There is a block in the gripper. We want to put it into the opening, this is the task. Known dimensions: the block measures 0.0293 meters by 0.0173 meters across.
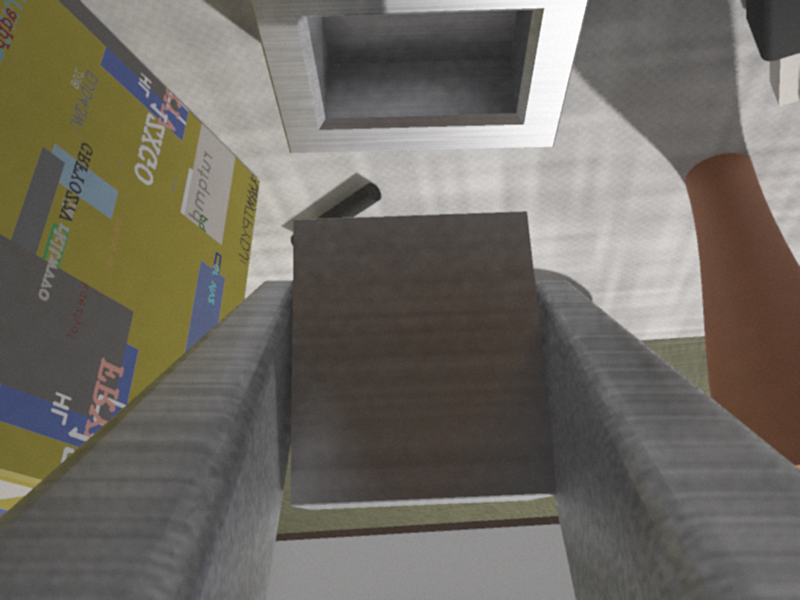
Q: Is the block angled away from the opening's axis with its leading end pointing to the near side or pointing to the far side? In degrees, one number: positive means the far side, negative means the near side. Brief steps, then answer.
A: If it were straight, the block would be seen about 56° from end-on
It's seen about 67° from end-on
Its back end leans 67 - 56 = 11° to the far side, so its leading end points to the near side
So: -11
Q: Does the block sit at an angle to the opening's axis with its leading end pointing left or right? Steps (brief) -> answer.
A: Leading end at (409, 242)
30 mm back along its center line: (420, 466)
If it were straight, that would be at (411, 458)
The difference has a component of 8.9 px right
At about 8.38 px/mm, that's 8.9 / 8.38 = 1.1 mm
Its back end leans asin(1.1 / 30) = 2° that way, so its leading end points left
So: left
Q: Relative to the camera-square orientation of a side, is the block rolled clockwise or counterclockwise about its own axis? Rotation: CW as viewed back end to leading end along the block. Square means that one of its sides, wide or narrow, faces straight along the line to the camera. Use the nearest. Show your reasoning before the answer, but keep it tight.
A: Across its leading end, its midline runs from (302, 246) to (515, 238)
Square to the camera, that would run from (303, 247) to (516, 236)
So it's rolled about 2° clockwise
So: clockwise
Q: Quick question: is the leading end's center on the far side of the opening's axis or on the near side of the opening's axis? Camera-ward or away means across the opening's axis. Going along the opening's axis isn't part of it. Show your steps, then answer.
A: Leading end at (409, 242), opening at (420, 75)
Gap along the axis ≈ 27.9 mm
Pushed straight in, it lands at (408, 95)
Its miss has a component of 20.5 px to the far side
Scale that way ≈ 4.95 px/mm
Offset = 20.5 / 4.95 = 4.1 mm
So: far side
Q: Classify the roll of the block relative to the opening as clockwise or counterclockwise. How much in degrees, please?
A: 2° clockwise
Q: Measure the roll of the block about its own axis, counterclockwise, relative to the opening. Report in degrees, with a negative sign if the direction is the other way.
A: -2
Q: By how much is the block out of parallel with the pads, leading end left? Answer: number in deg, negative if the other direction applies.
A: 2
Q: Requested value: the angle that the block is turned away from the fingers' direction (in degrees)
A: 39
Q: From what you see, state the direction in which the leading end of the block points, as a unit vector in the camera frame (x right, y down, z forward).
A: [-0.04, -0.95, 0.32]
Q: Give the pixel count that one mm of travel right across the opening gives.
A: 6.6
